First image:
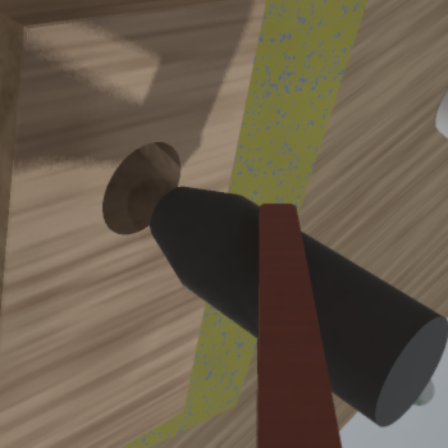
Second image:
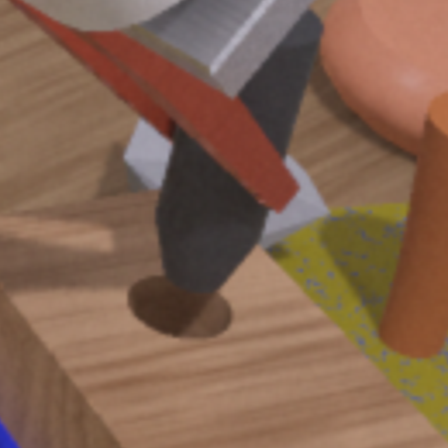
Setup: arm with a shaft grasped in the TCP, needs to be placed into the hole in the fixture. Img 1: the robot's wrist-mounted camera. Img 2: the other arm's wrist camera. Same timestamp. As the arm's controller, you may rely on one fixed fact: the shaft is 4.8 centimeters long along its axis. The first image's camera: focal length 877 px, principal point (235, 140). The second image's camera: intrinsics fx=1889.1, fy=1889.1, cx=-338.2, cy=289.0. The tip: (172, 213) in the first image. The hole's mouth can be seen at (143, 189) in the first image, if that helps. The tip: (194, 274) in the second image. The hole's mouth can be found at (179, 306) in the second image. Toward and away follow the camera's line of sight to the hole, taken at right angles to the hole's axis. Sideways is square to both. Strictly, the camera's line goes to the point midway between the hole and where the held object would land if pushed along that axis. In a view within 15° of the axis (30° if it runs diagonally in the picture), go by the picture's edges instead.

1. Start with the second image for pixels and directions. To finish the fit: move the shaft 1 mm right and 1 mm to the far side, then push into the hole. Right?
Not yet. That move goes the wrong way. Move the shaft 1 mm left and 1 mm to the far side. Then push it straight in.
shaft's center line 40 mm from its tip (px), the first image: (367, 341)
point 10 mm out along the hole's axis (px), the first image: (183, 215)
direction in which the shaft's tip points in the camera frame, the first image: [-0.72, -0.40, 0.56]
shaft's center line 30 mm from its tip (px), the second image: (237, 119)
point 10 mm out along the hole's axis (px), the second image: (192, 258)
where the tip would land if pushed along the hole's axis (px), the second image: (184, 310)
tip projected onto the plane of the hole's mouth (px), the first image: (143, 193)
